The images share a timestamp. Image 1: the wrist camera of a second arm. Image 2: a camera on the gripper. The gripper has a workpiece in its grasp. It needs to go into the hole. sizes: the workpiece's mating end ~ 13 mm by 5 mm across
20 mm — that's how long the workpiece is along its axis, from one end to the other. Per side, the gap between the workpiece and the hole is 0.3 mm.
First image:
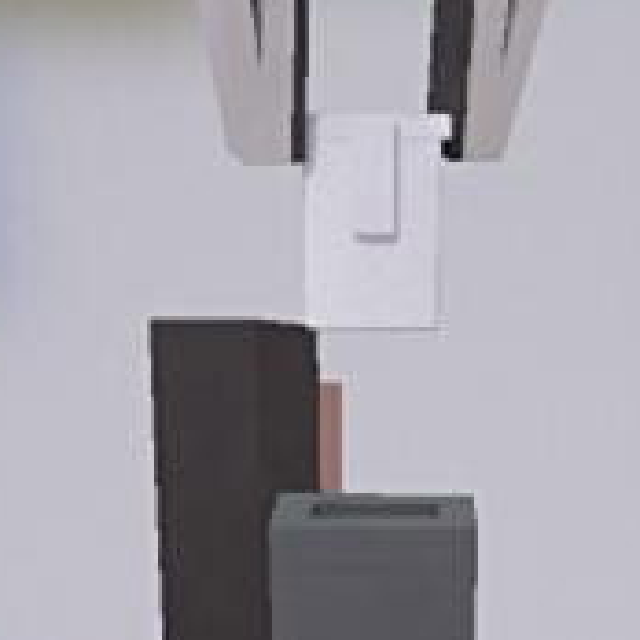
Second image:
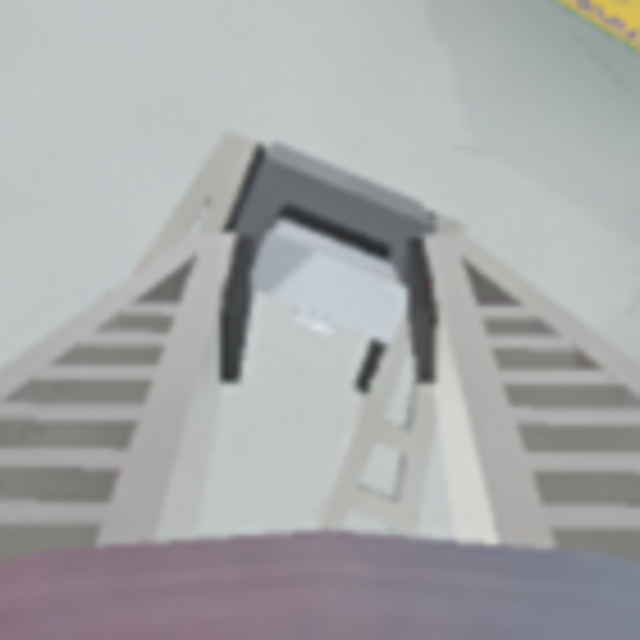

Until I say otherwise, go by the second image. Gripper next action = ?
It's lined up and straight, so push it straight in.

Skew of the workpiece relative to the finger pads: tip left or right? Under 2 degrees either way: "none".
none

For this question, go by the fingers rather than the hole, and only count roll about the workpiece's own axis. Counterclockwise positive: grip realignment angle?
+22°

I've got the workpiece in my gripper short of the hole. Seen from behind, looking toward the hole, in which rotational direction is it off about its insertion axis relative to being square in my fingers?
Clockwise
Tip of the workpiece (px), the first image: [372, 326]
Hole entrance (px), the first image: [375, 510]
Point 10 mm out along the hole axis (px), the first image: [374, 415]
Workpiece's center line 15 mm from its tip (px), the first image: [372, 166]
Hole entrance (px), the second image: [329, 245]
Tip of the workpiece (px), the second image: [328, 264]
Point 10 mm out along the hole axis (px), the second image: [329, 255]
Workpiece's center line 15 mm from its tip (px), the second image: [329, 282]
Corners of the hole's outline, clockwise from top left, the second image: [283, 200], [393, 246], [374, 290], [265, 245]
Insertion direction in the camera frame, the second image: [-0.03, -0.12, 0.99]
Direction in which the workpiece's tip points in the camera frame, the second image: [-0.03, -0.11, 0.99]
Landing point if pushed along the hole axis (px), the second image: [327, 245]
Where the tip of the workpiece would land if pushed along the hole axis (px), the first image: [373, 510]
